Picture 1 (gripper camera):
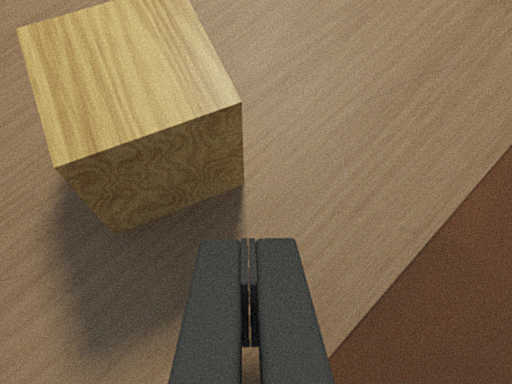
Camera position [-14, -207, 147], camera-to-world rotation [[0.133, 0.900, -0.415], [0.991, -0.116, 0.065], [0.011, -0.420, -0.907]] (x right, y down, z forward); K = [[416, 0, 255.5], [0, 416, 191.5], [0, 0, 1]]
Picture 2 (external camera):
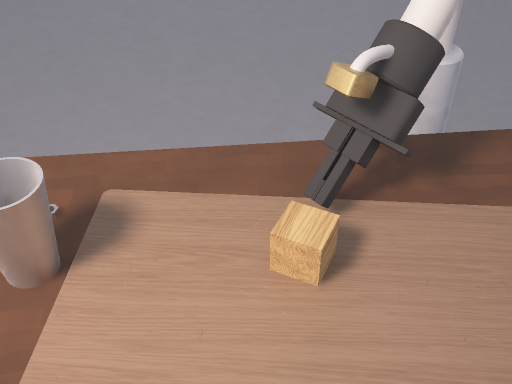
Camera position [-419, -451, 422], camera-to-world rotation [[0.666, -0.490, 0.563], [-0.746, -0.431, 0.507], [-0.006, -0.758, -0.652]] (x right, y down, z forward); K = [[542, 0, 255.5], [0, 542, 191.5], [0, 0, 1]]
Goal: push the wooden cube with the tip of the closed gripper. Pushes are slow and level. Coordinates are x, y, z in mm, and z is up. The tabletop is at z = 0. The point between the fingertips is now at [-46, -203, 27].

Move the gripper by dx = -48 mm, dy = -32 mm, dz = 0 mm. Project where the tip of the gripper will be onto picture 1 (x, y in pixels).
[136, 140]

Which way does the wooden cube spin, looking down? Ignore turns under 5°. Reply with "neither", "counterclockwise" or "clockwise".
clockwise

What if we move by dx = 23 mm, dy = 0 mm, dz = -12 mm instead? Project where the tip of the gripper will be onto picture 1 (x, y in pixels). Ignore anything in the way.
[258, 351]
